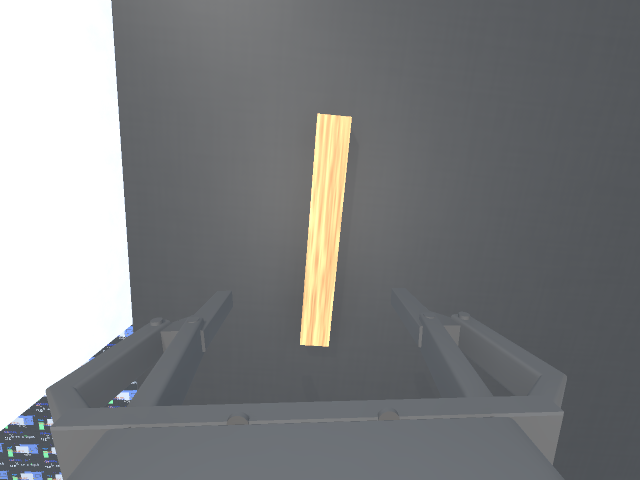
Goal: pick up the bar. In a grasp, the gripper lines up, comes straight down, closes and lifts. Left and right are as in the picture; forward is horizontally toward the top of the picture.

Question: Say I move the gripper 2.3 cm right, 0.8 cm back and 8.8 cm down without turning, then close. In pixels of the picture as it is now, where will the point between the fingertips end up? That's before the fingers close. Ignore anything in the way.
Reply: (338, 264)

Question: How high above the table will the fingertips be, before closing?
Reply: 1.2 cm

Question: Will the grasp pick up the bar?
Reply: Yes
